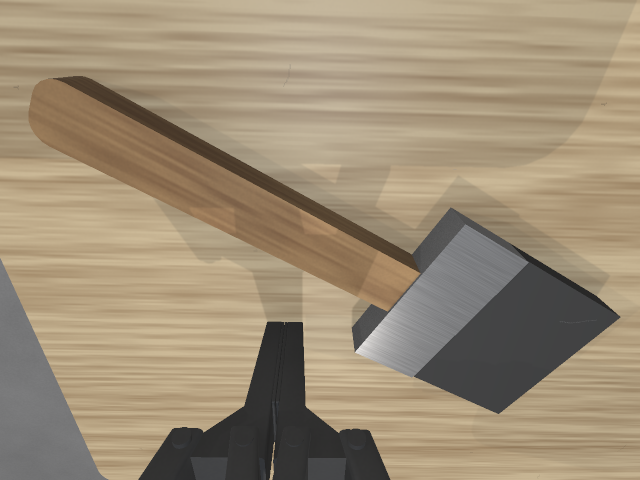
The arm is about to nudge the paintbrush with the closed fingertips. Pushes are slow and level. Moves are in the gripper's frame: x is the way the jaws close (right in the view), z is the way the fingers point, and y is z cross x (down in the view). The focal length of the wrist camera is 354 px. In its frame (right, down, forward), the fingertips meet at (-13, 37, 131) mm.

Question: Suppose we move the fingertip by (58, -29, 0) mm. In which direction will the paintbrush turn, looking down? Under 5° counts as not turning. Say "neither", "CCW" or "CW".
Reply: neither

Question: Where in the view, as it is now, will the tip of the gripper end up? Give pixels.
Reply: (457, 276)
